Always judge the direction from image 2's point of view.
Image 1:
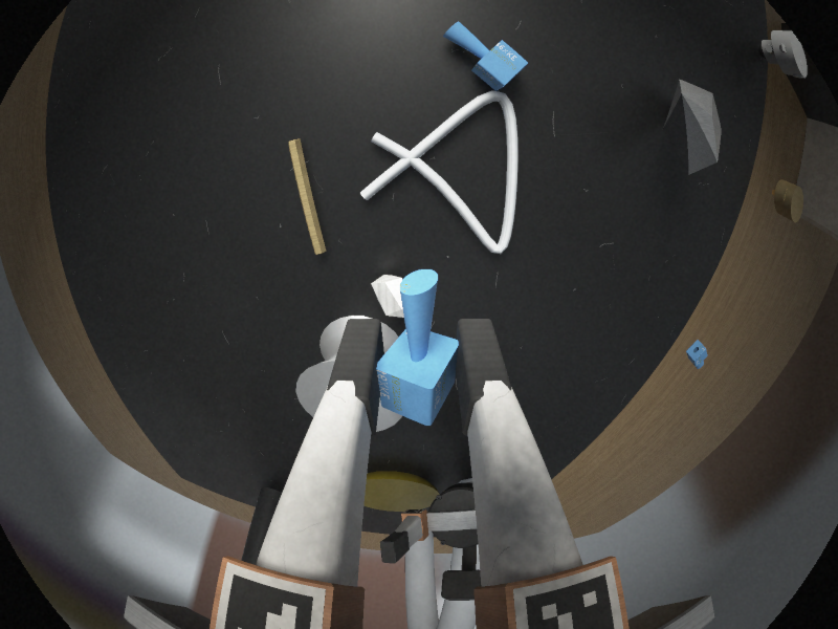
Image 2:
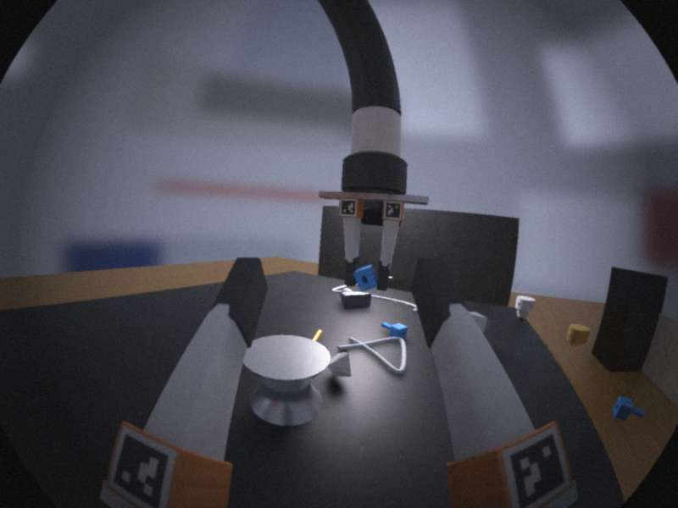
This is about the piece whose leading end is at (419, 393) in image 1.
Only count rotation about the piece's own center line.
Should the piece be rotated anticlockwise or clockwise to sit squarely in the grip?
Clockwise
